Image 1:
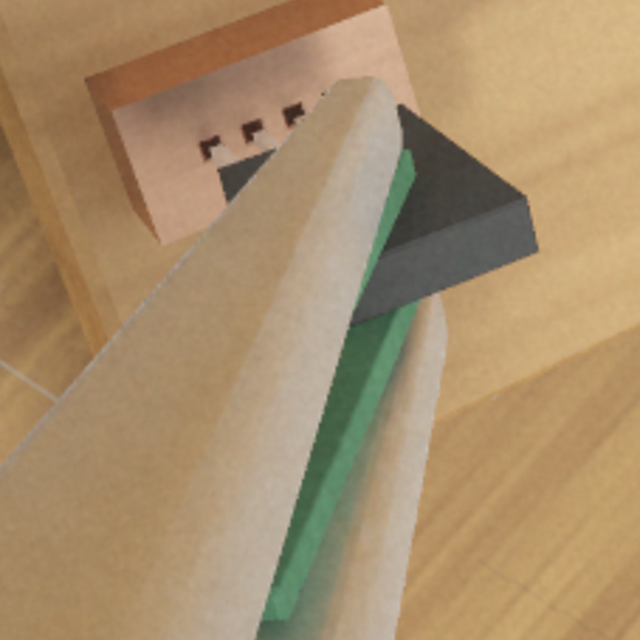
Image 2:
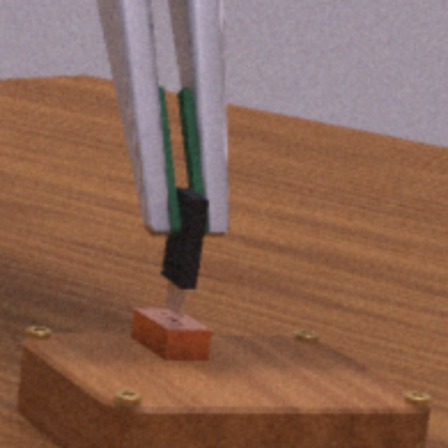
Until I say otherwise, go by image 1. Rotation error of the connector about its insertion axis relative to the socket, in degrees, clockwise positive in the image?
+4
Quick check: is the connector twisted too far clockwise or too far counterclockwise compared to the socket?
clockwise
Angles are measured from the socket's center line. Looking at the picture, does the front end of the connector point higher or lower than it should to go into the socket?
lower
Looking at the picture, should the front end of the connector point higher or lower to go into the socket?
higher
